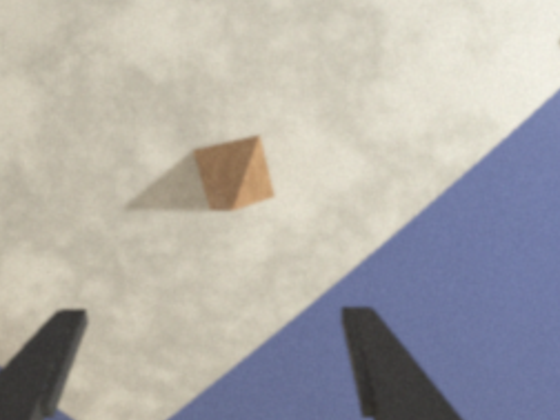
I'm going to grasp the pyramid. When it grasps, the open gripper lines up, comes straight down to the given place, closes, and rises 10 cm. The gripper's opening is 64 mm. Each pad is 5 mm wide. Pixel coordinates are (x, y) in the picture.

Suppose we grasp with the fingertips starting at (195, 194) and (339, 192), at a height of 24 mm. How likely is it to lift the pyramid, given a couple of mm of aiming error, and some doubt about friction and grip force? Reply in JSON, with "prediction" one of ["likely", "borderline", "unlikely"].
{"prediction": "likely"}
